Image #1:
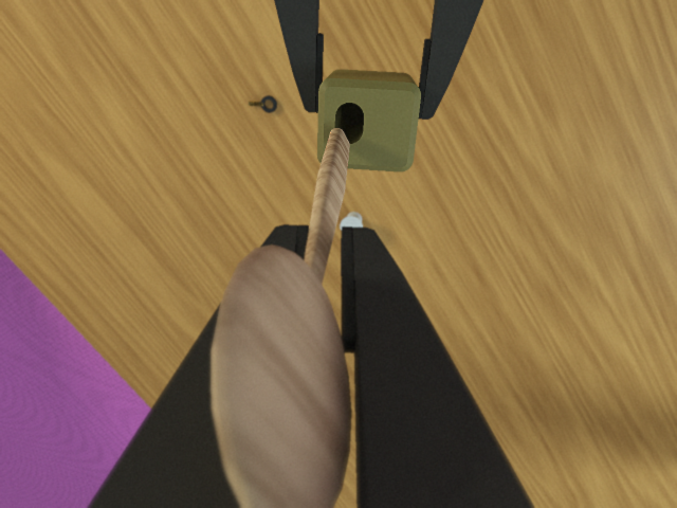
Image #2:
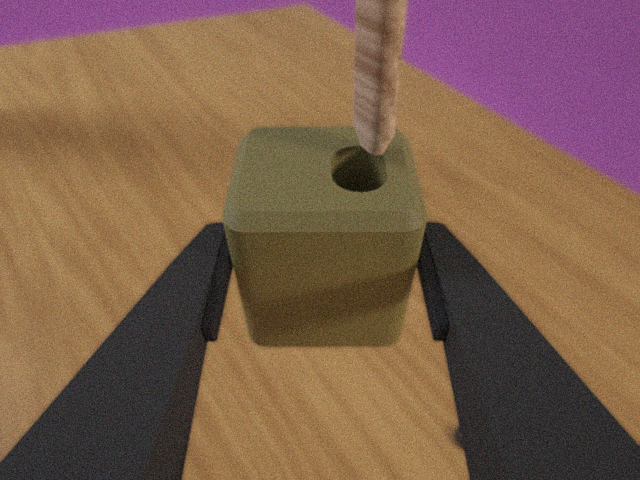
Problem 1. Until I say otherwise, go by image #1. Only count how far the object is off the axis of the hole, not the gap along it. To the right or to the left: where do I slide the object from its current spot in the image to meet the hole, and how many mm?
To the right, 3.0 mm

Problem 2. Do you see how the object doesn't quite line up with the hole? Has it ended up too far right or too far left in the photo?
It's ended up too far left.

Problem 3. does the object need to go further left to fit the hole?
no

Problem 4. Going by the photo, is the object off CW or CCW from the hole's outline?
It's off 31° CCW.

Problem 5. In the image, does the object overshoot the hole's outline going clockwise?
No.

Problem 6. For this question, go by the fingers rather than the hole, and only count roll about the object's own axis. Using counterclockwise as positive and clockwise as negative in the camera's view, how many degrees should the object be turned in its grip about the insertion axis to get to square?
-31°

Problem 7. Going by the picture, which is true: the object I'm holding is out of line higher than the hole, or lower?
lower
